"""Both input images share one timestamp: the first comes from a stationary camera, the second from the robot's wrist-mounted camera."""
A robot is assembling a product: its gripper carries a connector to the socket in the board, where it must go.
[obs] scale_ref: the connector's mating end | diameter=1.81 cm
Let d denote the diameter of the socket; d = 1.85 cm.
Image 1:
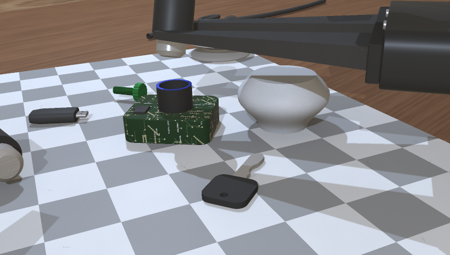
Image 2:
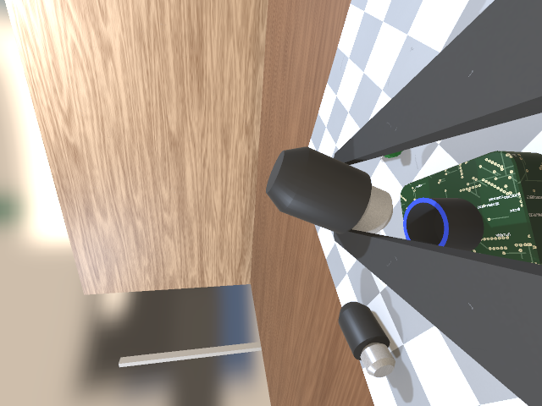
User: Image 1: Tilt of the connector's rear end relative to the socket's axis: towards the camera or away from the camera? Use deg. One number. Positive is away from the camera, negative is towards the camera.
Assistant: 19
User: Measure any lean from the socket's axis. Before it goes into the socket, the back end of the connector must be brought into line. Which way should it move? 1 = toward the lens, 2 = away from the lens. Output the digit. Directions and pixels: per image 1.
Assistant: 1
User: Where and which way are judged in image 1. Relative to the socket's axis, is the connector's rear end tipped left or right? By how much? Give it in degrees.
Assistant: 9° right
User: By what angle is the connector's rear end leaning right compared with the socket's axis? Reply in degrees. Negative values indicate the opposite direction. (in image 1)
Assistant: 9
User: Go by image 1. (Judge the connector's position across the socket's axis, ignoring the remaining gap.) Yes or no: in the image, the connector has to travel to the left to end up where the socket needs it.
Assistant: No
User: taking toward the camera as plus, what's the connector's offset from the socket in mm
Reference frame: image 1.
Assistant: -5 mm
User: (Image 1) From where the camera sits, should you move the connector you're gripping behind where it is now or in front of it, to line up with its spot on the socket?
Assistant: In front
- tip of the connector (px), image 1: (170, 56)
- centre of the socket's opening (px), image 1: (173, 84)
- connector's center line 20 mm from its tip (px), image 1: (173, 23)
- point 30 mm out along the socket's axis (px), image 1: (170, 36)
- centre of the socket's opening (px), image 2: (423, 226)
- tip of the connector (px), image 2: (381, 215)
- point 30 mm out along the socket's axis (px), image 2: (352, 227)
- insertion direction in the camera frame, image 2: [0.98, 0.00, 0.20]
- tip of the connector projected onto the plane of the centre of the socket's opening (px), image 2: (417, 214)
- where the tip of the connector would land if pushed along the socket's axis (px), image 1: (172, 82)
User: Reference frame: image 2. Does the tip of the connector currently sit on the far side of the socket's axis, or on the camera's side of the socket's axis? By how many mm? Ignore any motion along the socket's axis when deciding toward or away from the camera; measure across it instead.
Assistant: 3 mm to the far side
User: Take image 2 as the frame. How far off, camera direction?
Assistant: 3 mm too far from the camera.
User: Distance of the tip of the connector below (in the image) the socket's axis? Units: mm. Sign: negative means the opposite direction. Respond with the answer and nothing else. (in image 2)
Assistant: -4
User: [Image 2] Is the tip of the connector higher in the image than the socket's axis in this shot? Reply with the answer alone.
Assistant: yes
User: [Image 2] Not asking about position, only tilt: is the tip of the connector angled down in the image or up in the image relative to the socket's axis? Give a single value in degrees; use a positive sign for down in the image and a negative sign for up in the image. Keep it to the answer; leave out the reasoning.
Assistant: 21
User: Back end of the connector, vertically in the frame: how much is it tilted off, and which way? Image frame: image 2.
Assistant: 21°, up
